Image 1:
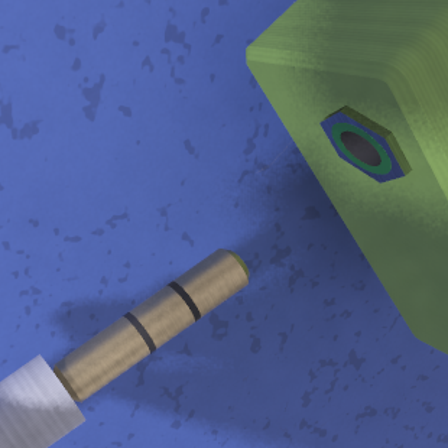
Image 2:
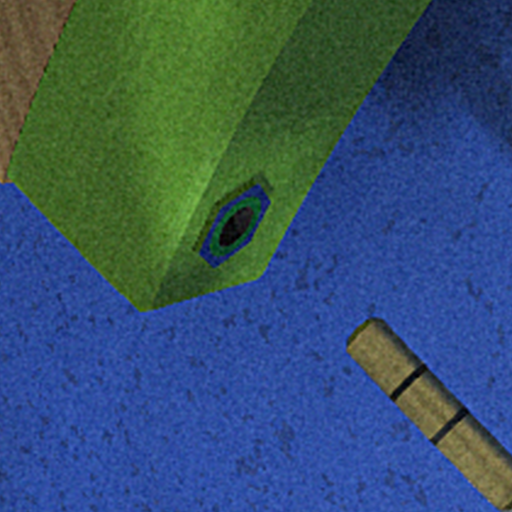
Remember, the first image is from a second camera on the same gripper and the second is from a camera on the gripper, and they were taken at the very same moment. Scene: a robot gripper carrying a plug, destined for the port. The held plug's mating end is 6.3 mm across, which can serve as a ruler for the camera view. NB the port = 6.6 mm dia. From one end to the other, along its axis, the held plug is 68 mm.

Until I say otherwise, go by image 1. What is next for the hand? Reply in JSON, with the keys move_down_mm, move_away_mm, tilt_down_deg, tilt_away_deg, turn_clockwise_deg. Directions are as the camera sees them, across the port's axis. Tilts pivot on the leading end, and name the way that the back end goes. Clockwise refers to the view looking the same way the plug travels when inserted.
{"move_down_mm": 0.1, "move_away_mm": -0.1, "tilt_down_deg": 8, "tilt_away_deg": 6, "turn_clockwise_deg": 0}
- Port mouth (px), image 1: (360, 148)
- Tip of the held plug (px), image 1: (238, 263)
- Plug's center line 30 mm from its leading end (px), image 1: (62, 387)
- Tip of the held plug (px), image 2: (359, 329)
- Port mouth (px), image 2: (235, 226)
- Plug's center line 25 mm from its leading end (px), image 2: (493, 470)
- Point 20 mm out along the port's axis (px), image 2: (341, 315)
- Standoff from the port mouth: 23.0 mm
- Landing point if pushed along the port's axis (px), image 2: (236, 226)
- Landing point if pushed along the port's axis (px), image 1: (360, 148)

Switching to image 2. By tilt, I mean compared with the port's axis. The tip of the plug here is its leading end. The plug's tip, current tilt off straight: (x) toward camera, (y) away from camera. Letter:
x
